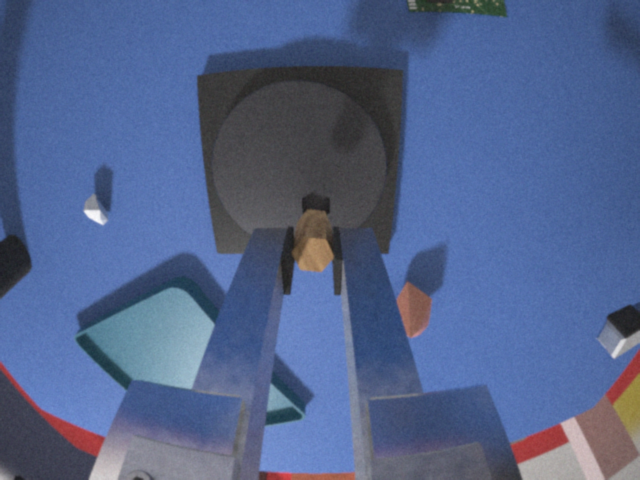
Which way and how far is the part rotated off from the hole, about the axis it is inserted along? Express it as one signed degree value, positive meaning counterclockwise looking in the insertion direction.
+23.2°
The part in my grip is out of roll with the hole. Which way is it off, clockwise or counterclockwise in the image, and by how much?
Counterclockwise, by 23.2°.
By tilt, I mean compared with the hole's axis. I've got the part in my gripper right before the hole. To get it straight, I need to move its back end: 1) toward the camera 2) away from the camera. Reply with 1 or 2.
2
